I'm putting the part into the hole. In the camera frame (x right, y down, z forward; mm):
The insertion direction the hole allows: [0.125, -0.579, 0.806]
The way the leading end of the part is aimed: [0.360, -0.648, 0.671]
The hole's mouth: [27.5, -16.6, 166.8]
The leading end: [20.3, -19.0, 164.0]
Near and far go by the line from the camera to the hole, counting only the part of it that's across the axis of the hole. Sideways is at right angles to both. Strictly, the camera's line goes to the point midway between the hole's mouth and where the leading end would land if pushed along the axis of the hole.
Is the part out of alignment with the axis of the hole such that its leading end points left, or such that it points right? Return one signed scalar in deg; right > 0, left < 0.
14.5

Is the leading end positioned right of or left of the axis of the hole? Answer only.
Left

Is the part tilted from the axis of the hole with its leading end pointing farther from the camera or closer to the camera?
Closer

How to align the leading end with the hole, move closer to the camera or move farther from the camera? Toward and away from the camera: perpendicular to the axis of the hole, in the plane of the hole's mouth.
Farther
